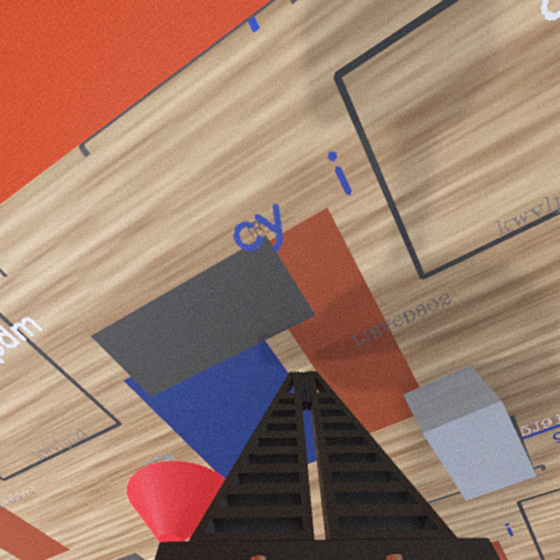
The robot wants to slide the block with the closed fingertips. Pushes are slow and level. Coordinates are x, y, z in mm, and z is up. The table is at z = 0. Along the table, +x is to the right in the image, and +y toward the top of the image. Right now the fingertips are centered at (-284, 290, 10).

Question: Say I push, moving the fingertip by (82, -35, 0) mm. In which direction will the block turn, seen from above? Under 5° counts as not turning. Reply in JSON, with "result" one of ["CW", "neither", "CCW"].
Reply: {"result": "neither"}

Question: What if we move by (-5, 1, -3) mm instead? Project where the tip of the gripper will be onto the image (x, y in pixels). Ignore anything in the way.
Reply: (293, 370)

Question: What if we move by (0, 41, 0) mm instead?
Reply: (306, 303)
